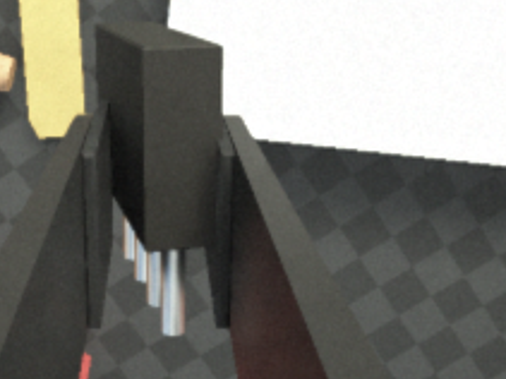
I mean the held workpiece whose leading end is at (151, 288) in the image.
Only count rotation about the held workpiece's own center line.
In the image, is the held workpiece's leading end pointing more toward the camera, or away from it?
away
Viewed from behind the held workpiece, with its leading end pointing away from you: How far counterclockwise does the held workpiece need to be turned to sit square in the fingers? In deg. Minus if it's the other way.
-14
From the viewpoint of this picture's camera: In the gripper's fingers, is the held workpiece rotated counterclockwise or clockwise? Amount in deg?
counterclockwise, 14°
